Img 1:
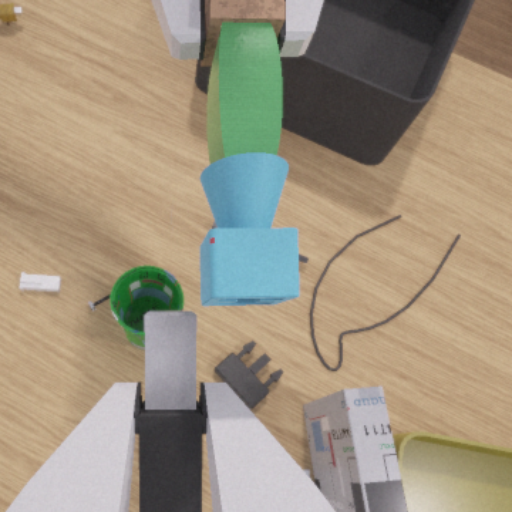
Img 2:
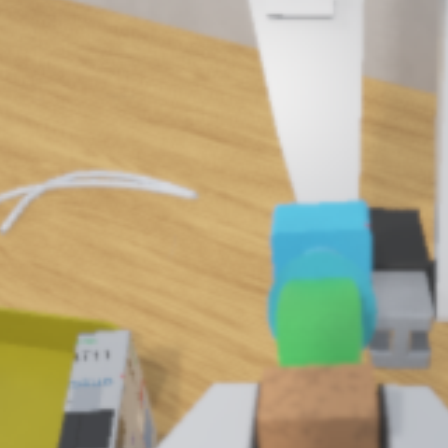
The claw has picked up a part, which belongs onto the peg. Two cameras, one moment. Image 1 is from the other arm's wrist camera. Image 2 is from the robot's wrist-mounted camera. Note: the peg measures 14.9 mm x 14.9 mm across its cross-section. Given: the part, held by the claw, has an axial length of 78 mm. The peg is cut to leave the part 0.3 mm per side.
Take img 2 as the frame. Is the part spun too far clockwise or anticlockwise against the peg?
anticlockwise
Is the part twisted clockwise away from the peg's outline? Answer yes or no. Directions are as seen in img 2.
No
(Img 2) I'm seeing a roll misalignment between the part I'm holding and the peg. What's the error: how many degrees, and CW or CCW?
4° CCW
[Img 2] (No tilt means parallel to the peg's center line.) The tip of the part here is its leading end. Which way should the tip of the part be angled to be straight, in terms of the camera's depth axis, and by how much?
Away from the camera, 6°
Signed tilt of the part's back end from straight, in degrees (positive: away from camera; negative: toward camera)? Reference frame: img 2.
+6°
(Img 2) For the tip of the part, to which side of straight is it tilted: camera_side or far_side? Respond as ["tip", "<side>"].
["tip", "camera_side"]
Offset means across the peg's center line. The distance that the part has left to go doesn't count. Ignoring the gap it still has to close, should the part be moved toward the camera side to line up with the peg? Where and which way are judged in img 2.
No
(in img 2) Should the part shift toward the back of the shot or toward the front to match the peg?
Toward the back
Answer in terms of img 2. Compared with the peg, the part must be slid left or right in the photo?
Right
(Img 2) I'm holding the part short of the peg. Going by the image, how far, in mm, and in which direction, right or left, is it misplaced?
17.1 mm, left
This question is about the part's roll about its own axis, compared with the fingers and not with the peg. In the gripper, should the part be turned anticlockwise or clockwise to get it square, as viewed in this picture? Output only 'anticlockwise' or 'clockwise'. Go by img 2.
clockwise
